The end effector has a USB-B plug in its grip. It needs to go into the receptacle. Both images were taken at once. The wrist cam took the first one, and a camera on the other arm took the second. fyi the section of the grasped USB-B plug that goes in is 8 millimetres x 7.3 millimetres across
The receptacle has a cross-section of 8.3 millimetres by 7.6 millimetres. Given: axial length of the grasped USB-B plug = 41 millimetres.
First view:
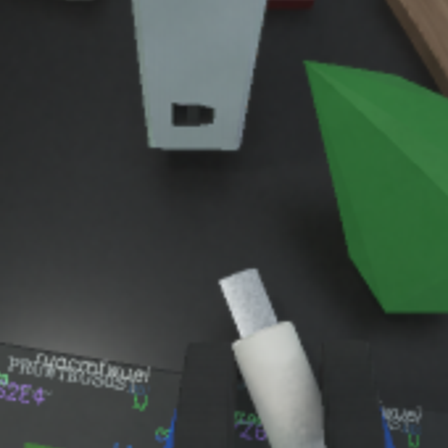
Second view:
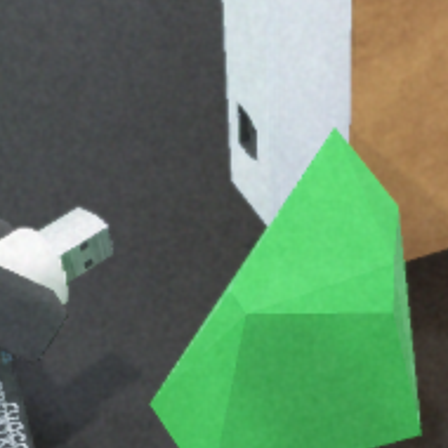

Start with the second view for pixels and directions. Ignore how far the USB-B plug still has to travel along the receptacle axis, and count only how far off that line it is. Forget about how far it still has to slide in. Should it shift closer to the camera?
No
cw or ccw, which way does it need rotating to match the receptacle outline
cw
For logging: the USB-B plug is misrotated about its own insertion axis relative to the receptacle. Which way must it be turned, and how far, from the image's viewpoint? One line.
clockwise 8 degrees
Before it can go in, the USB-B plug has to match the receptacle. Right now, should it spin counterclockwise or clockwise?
clockwise
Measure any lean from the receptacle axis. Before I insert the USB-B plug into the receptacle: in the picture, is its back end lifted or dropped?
Dropped
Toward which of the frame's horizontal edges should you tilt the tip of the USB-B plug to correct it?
Toward the bottom edge
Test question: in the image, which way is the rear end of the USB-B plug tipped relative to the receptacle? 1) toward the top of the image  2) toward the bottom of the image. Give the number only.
2
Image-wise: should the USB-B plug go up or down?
Up
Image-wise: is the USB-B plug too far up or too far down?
Too far down
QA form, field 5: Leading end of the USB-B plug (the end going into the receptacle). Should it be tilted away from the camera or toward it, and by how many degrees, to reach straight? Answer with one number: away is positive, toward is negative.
-17°
